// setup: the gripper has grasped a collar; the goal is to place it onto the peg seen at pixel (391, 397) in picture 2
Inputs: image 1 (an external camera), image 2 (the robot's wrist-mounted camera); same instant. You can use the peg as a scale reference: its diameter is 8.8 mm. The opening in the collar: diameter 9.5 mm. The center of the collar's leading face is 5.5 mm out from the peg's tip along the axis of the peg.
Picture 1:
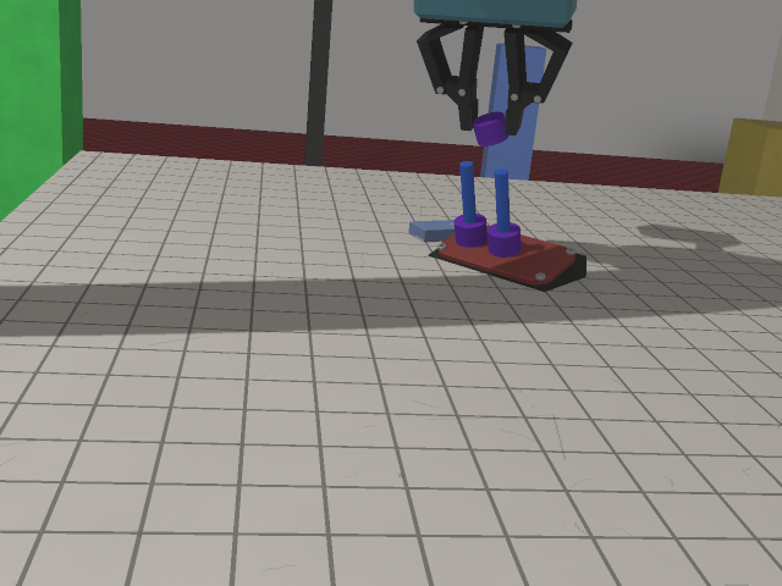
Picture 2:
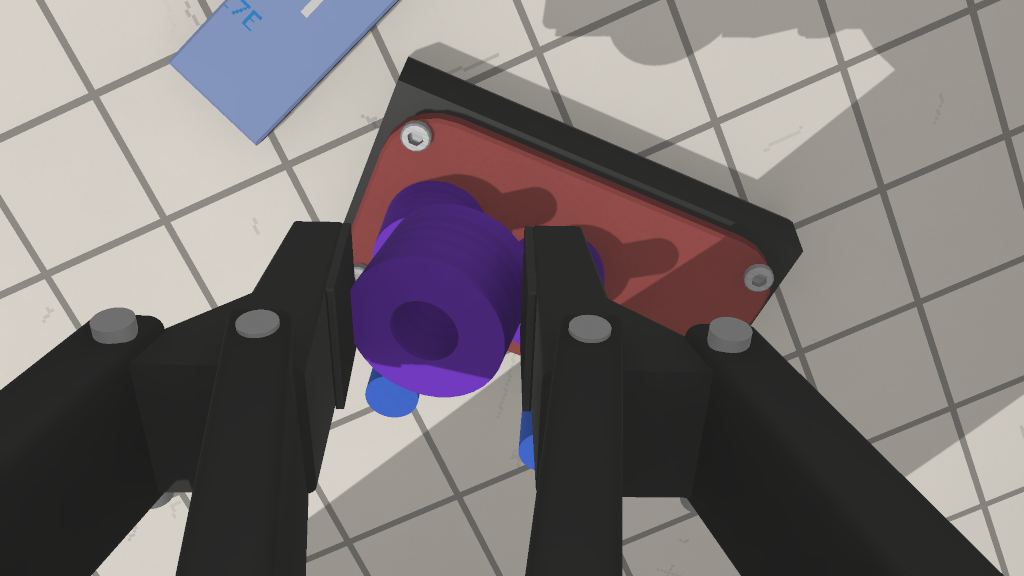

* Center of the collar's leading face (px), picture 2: (459, 271)
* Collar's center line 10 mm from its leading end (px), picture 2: (437, 309)

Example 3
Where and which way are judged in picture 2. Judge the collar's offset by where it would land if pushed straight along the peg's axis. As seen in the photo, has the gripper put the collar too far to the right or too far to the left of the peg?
It has put it too far to the right.

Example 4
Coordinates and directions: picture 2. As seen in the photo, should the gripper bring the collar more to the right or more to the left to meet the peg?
It should bring it more to the left.
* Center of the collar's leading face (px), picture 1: (493, 139)

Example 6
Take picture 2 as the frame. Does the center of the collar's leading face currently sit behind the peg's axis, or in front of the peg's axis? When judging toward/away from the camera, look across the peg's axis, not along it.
In front

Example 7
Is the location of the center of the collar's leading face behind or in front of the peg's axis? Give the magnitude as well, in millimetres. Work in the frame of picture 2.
30.9 mm in front
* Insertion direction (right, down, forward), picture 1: [0.10, 0.85, 0.52]

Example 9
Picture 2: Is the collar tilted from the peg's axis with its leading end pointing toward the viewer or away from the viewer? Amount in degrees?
3° toward

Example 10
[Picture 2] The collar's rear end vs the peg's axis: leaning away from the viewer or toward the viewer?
Away
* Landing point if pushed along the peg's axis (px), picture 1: (493, 146)
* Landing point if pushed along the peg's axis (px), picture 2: (463, 251)
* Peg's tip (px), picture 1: (466, 163)
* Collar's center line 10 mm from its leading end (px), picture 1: (489, 125)

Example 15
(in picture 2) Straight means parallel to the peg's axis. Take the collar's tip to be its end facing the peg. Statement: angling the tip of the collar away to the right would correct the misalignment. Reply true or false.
false
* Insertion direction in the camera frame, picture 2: [0.06, -0.55, 0.84]
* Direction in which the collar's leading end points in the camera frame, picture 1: [0.30, 0.84, 0.46]
